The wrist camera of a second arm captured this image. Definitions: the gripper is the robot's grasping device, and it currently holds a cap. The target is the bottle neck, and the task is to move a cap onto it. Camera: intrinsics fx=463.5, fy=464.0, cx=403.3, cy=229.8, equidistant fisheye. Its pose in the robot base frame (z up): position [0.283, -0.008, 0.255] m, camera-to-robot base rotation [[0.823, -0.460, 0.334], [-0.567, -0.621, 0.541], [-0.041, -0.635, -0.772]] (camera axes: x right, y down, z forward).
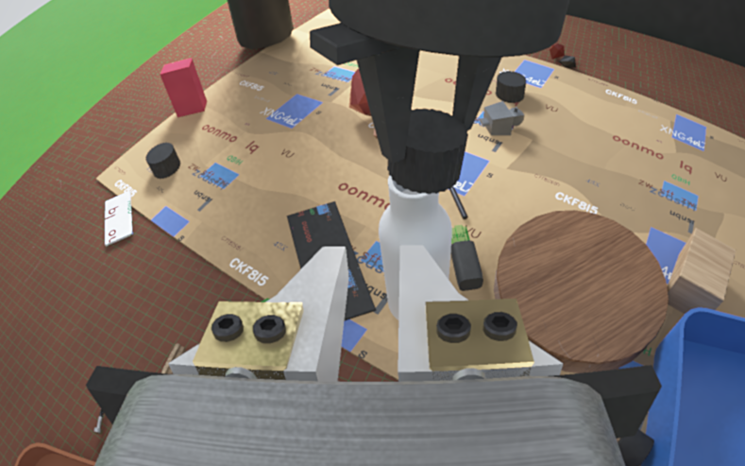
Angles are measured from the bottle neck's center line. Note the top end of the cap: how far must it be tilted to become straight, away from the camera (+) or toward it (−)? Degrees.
-4.1°
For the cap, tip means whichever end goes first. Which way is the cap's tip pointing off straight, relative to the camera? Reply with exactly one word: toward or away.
toward
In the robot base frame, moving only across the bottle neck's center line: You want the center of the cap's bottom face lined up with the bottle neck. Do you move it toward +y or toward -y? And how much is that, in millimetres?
+y, 18.2 mm
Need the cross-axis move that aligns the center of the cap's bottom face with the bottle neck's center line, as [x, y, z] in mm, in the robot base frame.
[7.1, 18.2, 0.0]
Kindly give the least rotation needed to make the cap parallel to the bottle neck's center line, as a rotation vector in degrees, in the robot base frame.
[0, -8, 0]
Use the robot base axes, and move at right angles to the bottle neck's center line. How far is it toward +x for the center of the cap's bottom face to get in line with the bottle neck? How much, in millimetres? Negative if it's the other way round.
7.1
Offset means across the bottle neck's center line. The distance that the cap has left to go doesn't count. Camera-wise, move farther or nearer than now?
Farther
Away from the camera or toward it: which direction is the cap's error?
Toward the camera.
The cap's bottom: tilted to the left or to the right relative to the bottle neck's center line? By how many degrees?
Left, 6.5°
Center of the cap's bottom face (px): (424, 169)
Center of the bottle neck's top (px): (413, 179)
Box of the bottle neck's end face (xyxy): [389, 163, 438, 197]
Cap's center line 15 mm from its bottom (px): (428, 138)
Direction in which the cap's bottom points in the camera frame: [-0.07, 0.69, 0.72]
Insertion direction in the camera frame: [0.04, 0.63, 0.77]
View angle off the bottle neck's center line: 45.7°
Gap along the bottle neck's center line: 24.0 mm
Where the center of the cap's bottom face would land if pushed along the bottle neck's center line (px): (424, 210)
